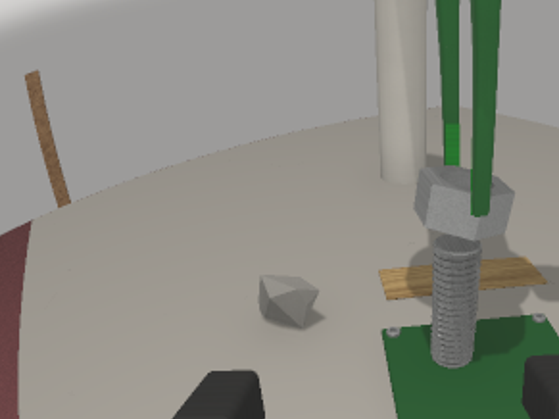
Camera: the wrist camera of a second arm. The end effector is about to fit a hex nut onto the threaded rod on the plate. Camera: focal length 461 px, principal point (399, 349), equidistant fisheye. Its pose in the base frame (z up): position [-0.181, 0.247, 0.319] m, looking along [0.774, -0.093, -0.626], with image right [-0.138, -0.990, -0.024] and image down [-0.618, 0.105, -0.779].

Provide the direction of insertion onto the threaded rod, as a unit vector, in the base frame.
[0.00, 0.00, -1.00]
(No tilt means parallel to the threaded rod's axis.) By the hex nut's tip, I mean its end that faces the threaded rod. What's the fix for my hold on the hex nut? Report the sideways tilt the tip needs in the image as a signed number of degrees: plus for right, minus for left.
9°
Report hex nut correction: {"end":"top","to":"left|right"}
{"end":"top","to":"left"}
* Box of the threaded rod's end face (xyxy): [434, 233, 480, 252]
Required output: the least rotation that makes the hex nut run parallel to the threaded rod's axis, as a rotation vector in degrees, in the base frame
[-9, 1, 0]
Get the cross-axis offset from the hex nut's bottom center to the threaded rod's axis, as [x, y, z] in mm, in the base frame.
[0.0, 0.0, 0.0]
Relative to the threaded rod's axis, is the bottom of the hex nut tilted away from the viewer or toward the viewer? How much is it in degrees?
1 degree toward
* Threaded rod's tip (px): (457, 242)
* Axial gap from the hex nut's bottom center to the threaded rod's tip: 9.4 mm
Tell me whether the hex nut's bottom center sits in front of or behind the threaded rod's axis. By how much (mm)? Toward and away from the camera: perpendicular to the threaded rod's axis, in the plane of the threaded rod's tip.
0.0 mm
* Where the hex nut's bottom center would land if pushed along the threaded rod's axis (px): (457, 242)
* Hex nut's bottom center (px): (458, 220)
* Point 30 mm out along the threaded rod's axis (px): (460, 169)
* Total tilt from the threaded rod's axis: 9 degrees
